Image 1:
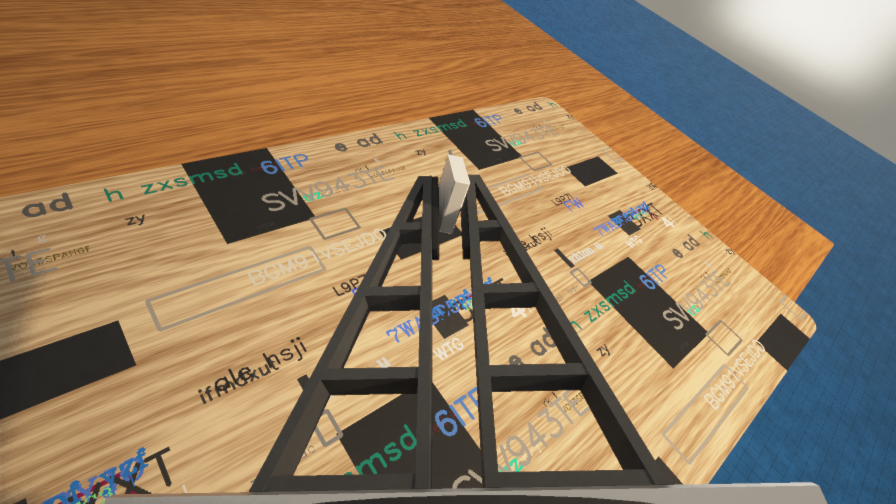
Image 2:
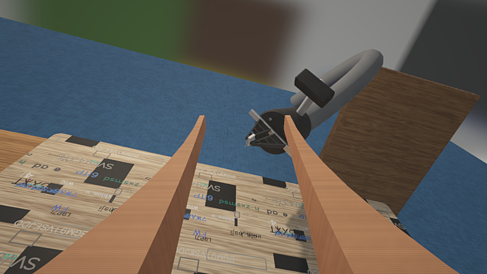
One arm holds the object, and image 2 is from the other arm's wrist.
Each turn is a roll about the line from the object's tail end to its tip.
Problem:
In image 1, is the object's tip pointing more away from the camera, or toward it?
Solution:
away

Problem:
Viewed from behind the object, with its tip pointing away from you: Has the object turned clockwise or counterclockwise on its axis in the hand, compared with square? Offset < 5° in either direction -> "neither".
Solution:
clockwise

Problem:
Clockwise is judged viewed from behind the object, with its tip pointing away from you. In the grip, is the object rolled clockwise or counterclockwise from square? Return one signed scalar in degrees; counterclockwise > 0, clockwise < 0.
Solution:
-18
